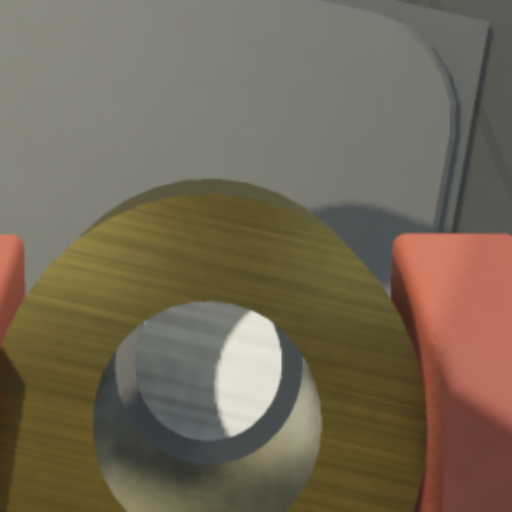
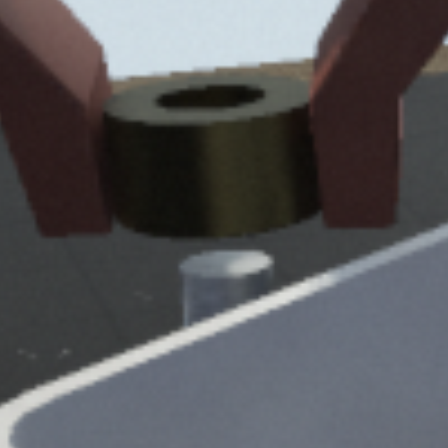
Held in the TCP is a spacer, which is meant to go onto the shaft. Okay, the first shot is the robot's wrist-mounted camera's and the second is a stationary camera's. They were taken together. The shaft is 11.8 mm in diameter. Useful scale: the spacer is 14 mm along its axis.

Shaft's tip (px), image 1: (208, 362)
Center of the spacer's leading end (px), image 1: (209, 364)
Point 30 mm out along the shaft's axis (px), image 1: (208, 498)
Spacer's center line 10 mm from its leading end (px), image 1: (207, 401)
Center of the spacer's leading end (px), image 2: (222, 209)
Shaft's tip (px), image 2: (225, 263)
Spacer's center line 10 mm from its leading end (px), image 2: (214, 132)
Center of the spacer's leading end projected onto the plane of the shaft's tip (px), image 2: (227, 260)
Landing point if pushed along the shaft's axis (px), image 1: (209, 344)
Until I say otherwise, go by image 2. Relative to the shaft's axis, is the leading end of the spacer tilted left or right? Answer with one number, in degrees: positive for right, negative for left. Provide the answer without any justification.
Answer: 1
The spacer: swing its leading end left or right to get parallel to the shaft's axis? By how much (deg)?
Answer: Left, 1 deg
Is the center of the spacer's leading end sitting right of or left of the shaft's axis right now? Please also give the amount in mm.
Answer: Right, 0.3 mm
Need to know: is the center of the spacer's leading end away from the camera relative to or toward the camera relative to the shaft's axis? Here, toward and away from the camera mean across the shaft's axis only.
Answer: Away
